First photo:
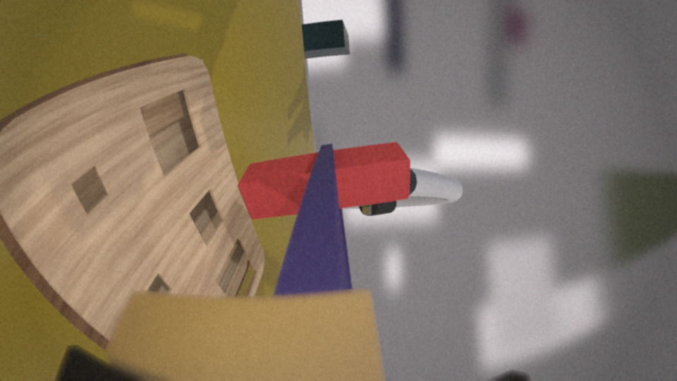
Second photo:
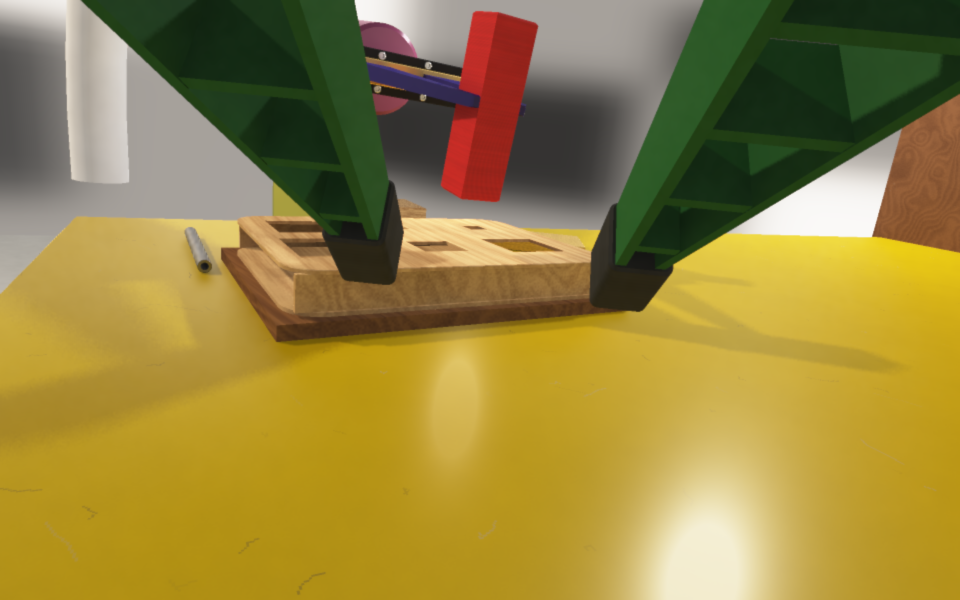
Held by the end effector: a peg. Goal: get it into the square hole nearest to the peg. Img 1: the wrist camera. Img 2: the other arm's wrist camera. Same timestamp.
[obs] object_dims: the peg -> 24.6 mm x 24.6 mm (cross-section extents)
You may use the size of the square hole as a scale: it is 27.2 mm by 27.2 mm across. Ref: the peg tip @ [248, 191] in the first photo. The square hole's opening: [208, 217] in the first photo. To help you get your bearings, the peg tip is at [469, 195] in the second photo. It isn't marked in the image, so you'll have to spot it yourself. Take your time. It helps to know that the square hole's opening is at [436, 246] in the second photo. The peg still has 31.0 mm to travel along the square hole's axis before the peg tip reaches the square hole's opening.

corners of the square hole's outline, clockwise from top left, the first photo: [210, 188], [223, 220], [206, 247], [189, 213]
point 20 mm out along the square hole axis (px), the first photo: [233, 218]
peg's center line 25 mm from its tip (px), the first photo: [288, 185]
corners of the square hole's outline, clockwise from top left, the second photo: [405, 241], [446, 241], [468, 250], [425, 251]
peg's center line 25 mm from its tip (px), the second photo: [478, 150]
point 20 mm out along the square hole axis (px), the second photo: [439, 211]
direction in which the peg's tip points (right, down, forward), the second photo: [-0.20, 0.91, 0.35]
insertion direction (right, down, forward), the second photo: [-0.10, 0.96, 0.27]
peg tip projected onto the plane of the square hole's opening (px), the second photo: [464, 249]
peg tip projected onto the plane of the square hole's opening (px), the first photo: [208, 192]
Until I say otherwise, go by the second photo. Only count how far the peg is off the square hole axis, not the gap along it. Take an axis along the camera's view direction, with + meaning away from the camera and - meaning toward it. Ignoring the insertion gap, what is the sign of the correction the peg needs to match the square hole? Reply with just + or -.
+
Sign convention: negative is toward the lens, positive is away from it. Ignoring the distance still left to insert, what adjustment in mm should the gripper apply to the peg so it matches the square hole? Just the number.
3
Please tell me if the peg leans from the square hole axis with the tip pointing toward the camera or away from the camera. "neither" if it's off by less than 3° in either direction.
away
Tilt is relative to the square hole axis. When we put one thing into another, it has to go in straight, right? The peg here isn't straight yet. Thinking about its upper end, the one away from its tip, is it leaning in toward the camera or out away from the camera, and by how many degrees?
In toward the camera, 5 degrees.
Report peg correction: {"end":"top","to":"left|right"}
{"end":"top","to":"left"}
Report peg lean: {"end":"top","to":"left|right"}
{"end":"top","to":"right"}
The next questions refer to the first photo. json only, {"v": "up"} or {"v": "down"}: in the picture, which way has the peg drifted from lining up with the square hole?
{"v": "up"}
